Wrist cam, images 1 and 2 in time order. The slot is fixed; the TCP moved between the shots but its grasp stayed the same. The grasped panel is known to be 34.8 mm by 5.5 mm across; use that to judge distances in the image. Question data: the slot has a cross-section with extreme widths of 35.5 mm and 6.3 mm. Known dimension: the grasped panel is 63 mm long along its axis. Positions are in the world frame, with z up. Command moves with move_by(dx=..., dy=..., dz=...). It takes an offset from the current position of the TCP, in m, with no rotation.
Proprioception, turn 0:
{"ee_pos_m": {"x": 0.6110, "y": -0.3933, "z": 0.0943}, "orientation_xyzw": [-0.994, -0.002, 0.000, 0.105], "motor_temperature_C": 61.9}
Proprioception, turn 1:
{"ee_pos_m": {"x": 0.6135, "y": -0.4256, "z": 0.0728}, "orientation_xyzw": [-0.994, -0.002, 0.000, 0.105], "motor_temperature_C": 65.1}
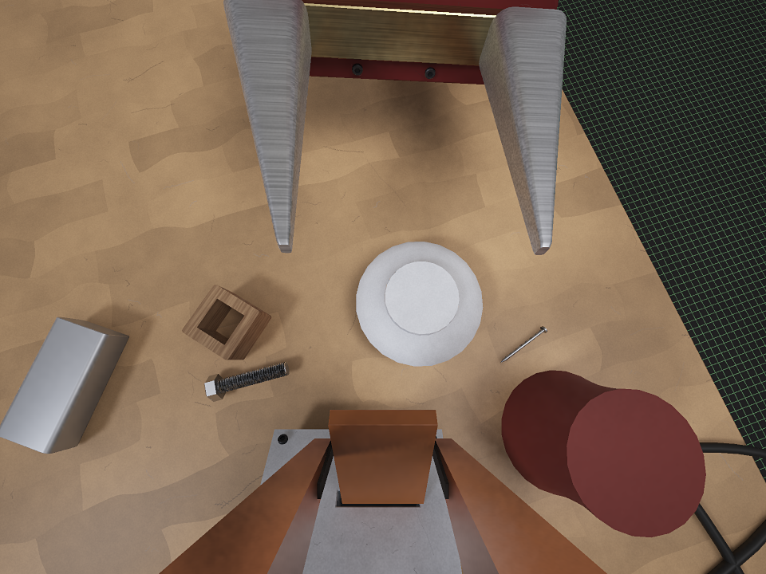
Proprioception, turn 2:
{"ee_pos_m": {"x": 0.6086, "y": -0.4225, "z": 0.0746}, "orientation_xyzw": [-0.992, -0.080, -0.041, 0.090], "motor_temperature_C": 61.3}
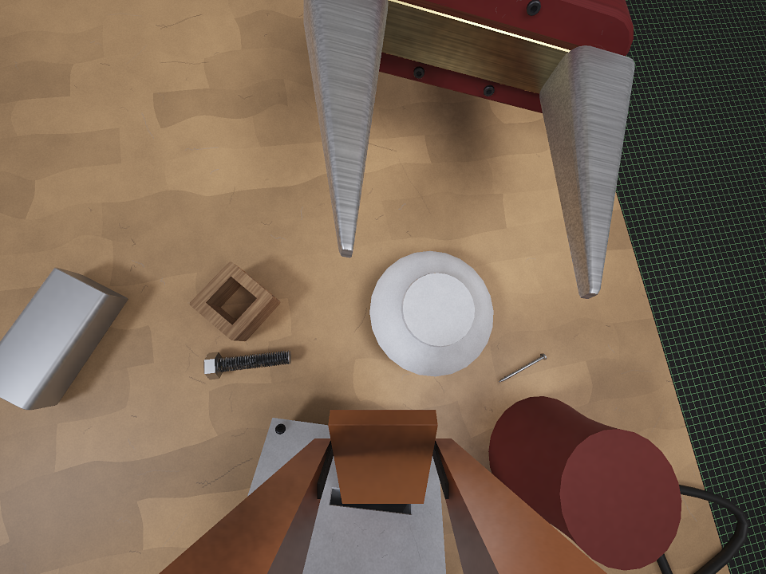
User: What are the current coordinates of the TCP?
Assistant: {"x": 0.6086, "y": -0.4225, "z": 0.0746}

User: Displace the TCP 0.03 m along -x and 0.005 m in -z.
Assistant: move_by(dx=-0.0300, dy=0.0000, dz=-0.0050)
